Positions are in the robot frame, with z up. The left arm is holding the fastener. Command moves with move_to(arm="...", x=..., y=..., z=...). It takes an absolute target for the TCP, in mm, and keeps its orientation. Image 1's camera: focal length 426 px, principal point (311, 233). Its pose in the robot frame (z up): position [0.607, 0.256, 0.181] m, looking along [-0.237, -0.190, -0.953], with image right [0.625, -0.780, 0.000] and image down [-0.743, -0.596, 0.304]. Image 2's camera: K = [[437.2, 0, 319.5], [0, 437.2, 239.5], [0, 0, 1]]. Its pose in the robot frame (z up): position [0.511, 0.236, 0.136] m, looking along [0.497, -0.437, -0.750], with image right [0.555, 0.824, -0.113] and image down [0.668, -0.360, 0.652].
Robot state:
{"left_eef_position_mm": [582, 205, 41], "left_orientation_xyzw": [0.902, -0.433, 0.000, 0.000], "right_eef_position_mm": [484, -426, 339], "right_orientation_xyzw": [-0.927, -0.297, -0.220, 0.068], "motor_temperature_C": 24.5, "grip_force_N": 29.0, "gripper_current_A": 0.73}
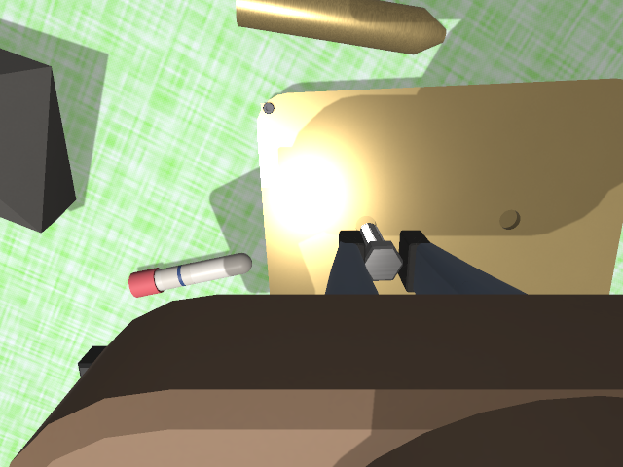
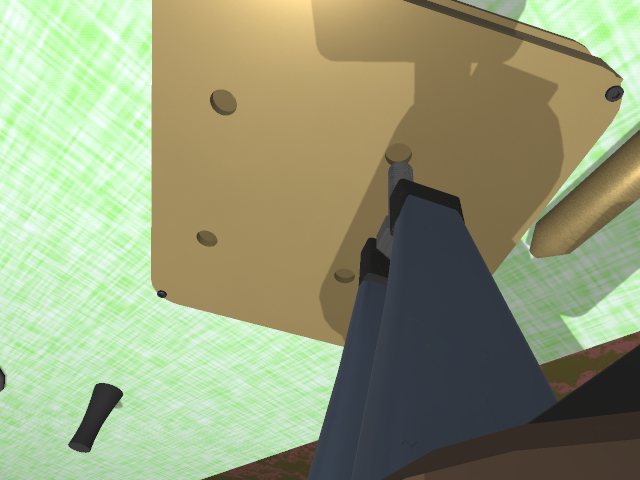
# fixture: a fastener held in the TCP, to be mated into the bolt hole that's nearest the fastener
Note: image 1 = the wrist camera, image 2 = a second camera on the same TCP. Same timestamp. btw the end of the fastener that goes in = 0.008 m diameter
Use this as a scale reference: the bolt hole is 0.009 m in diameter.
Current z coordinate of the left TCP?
41 mm
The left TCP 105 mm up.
move_to(arm="left", x=582, y=205, z=146)
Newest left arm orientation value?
[0.902, -0.433, 0.000, 0.000]
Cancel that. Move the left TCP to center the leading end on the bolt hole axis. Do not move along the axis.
move_to(arm="left", x=582, y=205, z=41)
